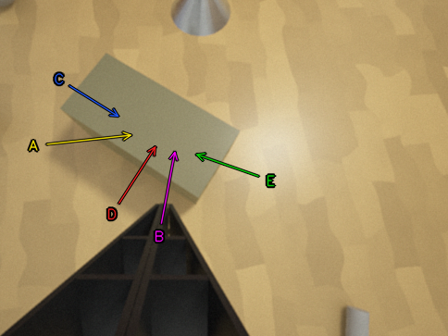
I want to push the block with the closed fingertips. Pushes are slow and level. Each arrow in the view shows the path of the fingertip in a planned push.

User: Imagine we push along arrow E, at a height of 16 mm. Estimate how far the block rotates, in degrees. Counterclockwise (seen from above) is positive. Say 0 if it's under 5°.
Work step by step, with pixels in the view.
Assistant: The push goes from (258, 176) to (197, 154).
In the view, it goes mostly left.
The center of mass is at (154, 134). Projected to the push's height, it's at (156, 140).
The push's line passes through the center of mass.
Pushing left, through the center of mass, slides it with almost no turn.
Answer: 0
